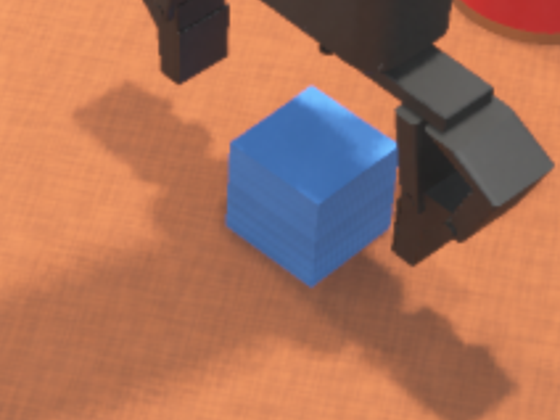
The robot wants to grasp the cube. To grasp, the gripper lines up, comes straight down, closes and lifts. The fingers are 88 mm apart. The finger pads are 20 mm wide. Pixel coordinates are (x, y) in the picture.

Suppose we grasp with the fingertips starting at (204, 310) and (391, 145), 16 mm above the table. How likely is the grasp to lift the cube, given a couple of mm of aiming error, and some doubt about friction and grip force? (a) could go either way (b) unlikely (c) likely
c
